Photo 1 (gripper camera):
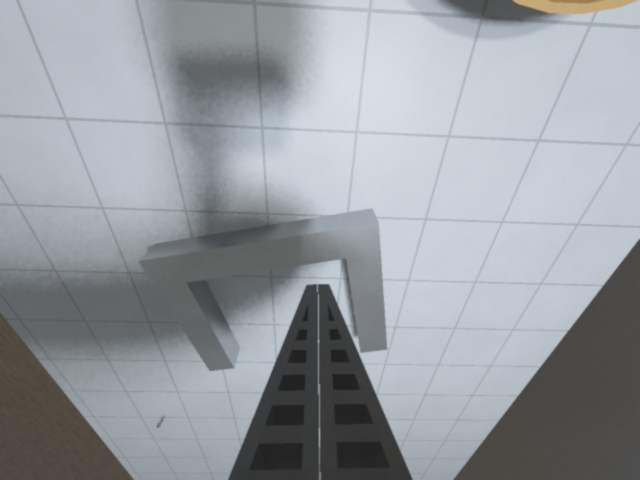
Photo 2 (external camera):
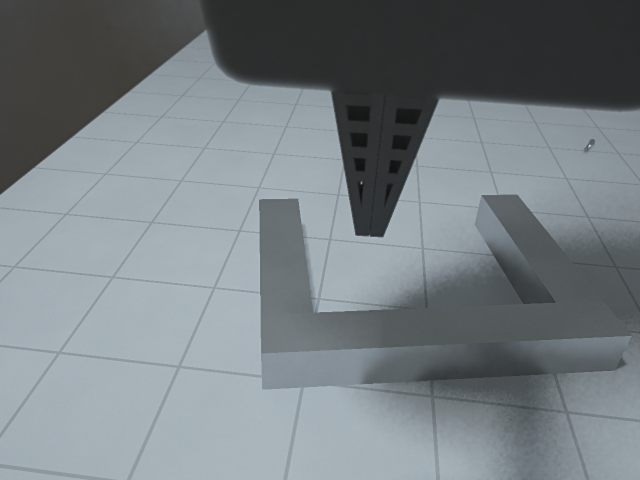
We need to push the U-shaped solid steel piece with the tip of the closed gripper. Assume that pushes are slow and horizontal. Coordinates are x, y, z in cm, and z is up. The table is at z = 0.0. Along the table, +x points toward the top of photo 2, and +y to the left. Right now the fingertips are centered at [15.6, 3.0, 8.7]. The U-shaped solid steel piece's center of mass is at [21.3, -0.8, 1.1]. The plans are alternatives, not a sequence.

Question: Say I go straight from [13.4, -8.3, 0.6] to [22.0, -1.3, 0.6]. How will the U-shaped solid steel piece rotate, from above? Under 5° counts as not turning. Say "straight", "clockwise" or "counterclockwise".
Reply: counterclockwise

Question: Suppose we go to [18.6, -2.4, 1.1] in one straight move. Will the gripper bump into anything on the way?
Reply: Yes.

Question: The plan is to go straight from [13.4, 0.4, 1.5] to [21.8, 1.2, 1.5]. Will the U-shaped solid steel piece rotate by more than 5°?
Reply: Yes.
